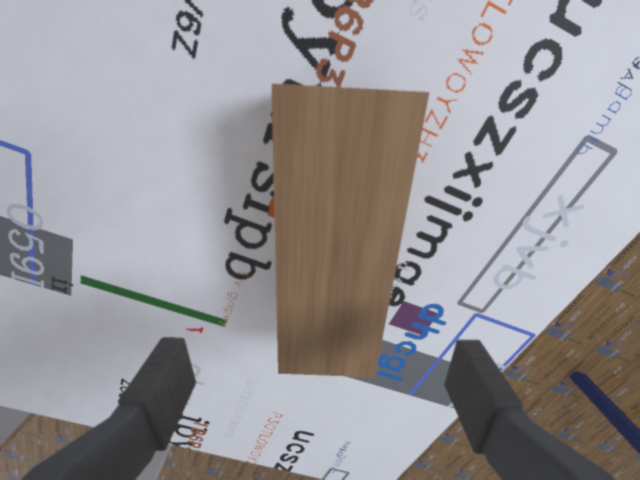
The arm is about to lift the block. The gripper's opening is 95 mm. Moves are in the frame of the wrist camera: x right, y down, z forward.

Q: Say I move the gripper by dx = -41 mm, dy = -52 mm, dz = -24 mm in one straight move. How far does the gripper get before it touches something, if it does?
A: All the way

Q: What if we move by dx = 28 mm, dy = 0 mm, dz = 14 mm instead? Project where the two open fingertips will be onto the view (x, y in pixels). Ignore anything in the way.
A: [274, 346] and [501, 348]
